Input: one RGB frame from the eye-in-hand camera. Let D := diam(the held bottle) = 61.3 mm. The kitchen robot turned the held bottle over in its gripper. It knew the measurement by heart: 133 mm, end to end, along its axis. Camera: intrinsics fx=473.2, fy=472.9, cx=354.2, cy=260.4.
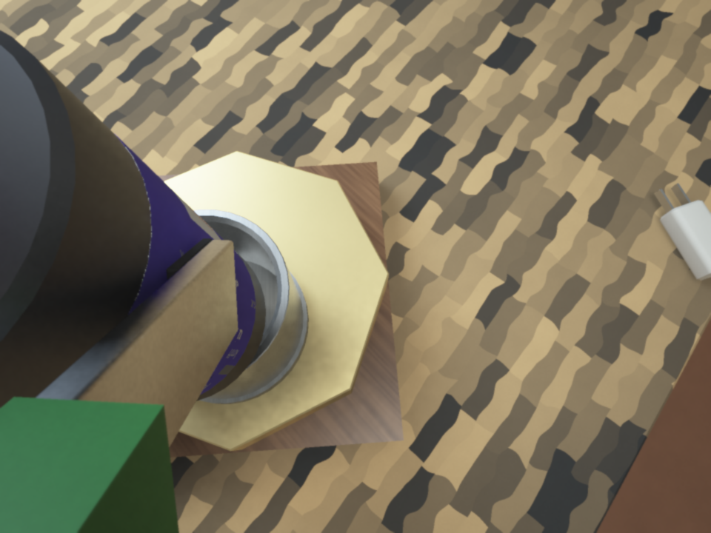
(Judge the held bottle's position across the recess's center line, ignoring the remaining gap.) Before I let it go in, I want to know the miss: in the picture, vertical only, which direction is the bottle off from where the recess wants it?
Down

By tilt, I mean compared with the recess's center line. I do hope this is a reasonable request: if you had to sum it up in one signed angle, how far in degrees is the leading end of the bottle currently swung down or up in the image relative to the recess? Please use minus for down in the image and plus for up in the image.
+6°

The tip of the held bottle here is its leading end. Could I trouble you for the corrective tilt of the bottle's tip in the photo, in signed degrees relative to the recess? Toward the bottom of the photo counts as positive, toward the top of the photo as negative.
+6°

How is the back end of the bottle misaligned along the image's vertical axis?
Tilted down
